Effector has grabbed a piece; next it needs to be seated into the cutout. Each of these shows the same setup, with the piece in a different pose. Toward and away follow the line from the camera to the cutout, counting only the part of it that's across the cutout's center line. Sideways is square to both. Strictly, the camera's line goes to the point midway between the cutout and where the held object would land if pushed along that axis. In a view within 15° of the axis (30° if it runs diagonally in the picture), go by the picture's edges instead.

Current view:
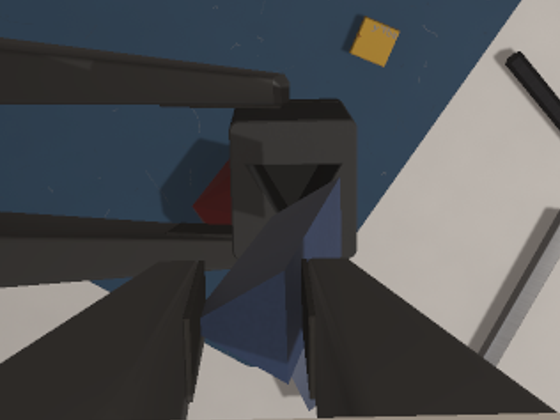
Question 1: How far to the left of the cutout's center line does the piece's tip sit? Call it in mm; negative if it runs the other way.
-4.6
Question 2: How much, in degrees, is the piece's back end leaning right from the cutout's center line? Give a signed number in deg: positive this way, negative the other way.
-10
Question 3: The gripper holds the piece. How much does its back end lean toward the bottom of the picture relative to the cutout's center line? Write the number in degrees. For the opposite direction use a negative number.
0
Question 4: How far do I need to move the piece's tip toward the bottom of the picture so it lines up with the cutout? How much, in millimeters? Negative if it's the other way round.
-2.8
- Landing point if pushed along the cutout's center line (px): [315, 204]
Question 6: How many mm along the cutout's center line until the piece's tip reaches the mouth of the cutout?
Unclear from nearly end-on: about 0 to 16 mm. A side view would settle it.

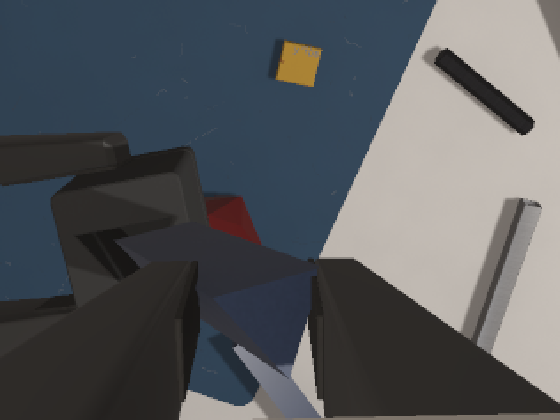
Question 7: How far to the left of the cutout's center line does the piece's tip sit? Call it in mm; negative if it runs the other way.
-5.4
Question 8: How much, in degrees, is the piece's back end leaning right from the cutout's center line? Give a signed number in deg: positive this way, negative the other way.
14
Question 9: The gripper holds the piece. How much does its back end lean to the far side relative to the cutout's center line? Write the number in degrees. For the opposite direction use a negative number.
-15
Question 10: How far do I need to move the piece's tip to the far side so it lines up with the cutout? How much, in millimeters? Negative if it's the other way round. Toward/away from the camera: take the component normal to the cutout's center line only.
4.6
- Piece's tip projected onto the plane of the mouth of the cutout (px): [162, 247]
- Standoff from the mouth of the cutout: 5.5 mm

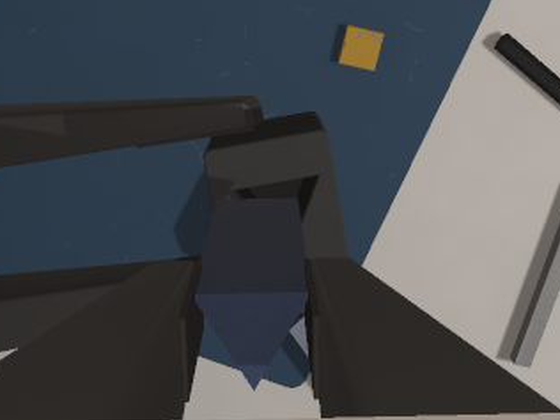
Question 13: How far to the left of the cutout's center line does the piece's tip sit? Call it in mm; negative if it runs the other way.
4.1
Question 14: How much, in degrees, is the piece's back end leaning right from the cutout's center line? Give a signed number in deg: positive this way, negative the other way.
0
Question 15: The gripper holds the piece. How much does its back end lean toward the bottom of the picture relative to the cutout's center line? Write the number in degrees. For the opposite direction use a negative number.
0
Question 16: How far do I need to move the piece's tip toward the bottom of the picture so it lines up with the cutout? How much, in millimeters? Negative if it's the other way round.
-0.4
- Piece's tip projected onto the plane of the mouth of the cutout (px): [258, 211]
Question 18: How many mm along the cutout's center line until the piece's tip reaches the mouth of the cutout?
Unclear from nearly end-on: about 0 to 15 mm. A side view would settle it.

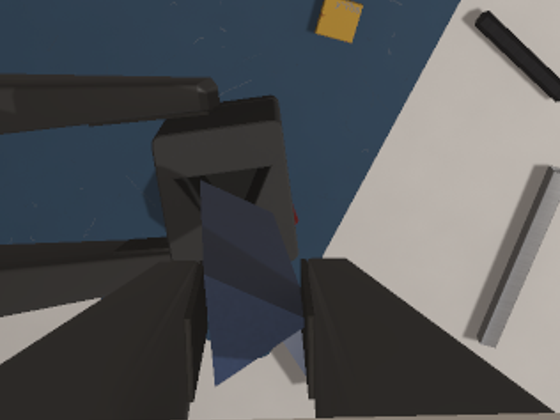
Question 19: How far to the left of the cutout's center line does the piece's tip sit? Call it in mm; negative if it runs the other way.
-0.4
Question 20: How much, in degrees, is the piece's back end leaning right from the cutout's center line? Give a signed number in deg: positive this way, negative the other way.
4
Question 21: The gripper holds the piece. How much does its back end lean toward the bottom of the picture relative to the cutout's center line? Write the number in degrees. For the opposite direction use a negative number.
-2
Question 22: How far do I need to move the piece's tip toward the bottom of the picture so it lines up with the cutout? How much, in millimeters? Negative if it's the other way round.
-2.2
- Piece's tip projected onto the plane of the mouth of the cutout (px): [227, 210]
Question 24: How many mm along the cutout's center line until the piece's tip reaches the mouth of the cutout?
Unclear from nearly end-on: about 0 to 10 mm. A side view would settle it.

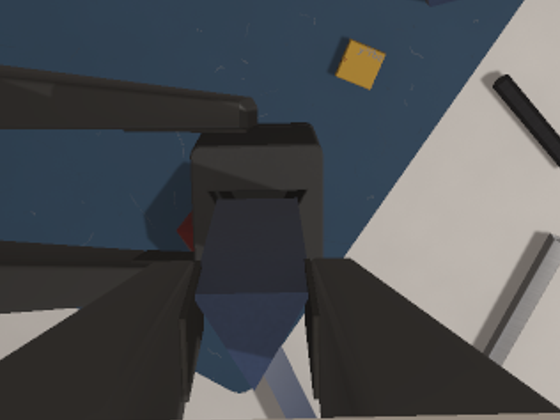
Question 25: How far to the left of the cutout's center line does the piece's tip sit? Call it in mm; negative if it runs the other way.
0.0
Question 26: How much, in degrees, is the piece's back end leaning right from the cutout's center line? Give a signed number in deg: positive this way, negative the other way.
0
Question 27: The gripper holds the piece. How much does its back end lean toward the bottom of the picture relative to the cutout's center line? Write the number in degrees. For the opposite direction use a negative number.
0
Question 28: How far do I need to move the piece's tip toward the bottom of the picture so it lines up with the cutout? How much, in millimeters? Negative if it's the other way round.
0.0
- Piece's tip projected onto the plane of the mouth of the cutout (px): [257, 218]
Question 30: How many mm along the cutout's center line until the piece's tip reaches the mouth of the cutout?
Unclear from nearly end-on: about 0 to 7 mm. A side view would settle it.

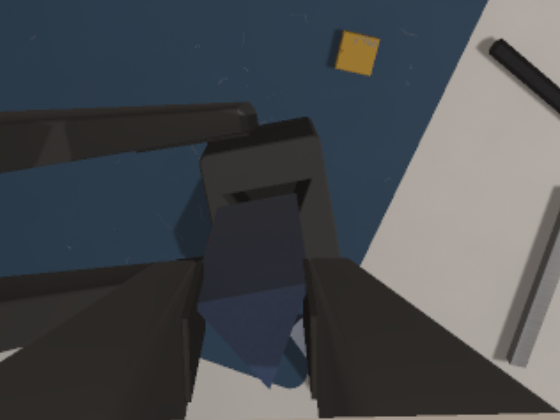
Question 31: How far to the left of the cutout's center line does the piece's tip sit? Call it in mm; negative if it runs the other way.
2.1
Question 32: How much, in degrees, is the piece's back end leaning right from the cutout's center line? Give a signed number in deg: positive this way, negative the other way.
0
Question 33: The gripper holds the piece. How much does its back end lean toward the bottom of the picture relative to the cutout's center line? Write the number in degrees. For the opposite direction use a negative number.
0
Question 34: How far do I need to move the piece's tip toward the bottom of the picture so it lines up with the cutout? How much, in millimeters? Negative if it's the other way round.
1.5
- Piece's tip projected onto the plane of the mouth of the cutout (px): [261, 206]
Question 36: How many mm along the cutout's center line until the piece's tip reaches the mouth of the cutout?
Unclear from nearly end-on: about 0 to 22 mm. A side view would settle it.

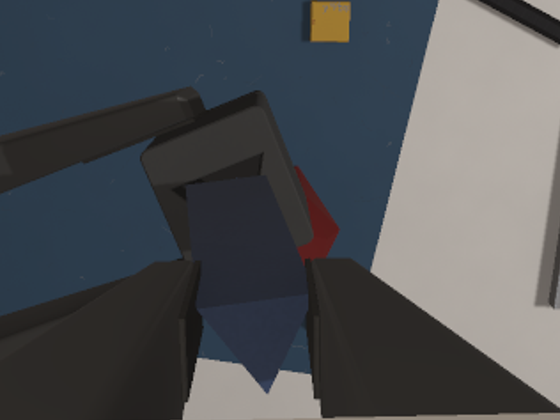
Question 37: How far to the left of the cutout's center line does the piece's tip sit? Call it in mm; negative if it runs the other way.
-0.3
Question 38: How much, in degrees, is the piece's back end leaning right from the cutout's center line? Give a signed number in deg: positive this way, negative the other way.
6
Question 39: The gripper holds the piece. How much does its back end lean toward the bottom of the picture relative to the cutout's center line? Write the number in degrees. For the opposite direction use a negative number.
4
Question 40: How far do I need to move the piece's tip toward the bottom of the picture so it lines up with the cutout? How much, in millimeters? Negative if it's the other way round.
-0.7
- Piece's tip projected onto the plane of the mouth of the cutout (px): [228, 200]
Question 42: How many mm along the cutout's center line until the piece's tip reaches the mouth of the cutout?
Unclear from nearly end-on: about 0 to 6 mm. A side view would settle it.

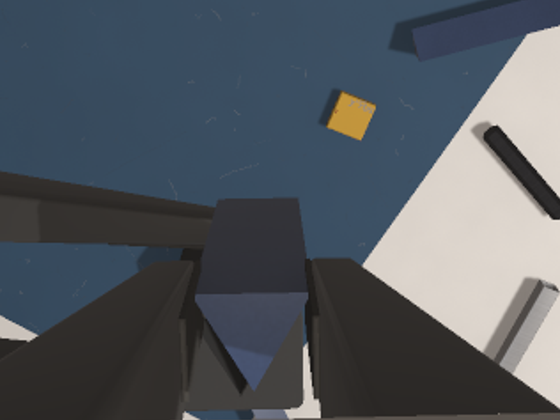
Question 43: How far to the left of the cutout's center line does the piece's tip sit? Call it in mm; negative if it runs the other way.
-2.3
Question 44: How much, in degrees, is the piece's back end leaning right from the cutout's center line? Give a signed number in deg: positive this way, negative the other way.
0
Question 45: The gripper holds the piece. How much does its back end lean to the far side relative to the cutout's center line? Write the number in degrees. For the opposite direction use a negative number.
0
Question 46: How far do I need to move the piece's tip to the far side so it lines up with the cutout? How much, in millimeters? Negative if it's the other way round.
27.2
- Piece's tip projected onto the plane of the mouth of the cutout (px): [258, 220]
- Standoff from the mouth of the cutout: 0.2 mm
